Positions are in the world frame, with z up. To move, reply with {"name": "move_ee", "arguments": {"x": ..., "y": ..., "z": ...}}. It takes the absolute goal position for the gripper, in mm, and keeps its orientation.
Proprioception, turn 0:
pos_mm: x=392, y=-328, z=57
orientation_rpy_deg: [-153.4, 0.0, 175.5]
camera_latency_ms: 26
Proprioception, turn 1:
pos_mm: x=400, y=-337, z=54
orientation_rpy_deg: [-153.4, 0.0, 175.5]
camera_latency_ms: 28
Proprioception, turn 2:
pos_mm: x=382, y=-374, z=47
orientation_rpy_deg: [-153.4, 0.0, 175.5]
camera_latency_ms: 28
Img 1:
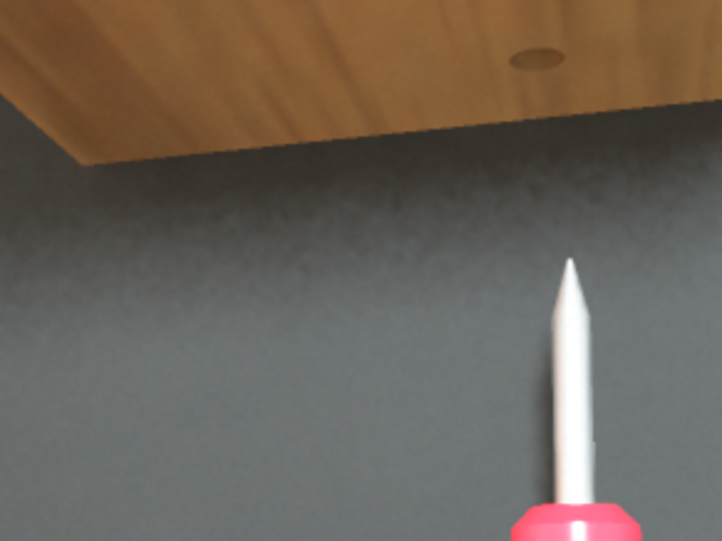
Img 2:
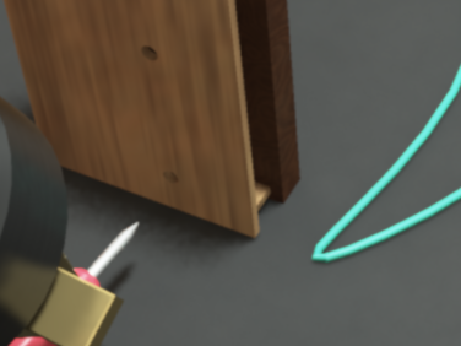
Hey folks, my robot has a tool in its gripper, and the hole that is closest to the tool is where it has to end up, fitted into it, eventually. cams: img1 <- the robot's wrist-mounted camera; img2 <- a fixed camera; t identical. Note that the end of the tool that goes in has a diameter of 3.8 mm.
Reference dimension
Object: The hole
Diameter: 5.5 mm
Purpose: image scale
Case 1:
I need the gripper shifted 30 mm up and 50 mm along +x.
{"name": "move_ee", "arguments": {"x": 432, "y": -374, "z": 77}}
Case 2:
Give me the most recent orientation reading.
[-153.4, 0.0, 175.5]
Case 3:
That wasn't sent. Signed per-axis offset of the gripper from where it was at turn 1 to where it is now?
x=-18, y=-37, z=-7
